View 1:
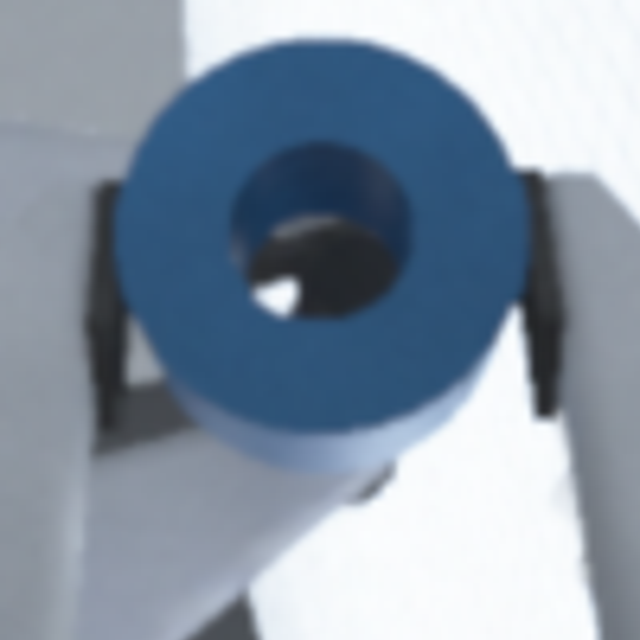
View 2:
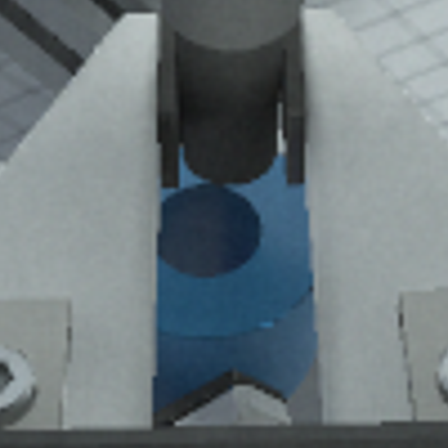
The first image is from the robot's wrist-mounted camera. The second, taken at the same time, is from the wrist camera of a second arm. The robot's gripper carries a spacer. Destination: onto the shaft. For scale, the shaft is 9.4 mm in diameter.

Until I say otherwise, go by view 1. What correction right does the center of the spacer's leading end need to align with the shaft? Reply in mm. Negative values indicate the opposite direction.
2.4

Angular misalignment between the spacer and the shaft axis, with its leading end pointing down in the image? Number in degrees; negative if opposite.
0

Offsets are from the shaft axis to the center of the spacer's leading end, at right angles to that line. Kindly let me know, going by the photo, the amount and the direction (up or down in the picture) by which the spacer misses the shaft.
Down, 2.9 mm

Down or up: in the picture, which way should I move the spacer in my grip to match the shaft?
up

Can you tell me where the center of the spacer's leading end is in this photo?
(323, 294)

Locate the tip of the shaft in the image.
(356, 278)

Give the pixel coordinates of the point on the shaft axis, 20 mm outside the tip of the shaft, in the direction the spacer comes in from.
(359, 211)

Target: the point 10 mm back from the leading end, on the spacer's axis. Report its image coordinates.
(322, 262)

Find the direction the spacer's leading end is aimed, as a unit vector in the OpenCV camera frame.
[0.03, 0.23, 0.97]

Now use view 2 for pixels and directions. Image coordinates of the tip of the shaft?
(228, 155)

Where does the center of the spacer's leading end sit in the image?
(205, 229)

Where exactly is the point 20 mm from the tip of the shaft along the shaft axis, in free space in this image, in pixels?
(226, 267)

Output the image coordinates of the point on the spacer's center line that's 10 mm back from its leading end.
(205, 282)

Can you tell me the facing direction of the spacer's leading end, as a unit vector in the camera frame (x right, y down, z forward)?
[0.02, -0.64, -0.77]

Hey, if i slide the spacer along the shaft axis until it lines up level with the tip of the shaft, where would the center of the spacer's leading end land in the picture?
(205, 180)

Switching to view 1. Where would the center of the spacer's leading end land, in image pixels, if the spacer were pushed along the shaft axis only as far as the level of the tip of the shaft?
(324, 317)

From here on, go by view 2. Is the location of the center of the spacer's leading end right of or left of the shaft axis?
Left
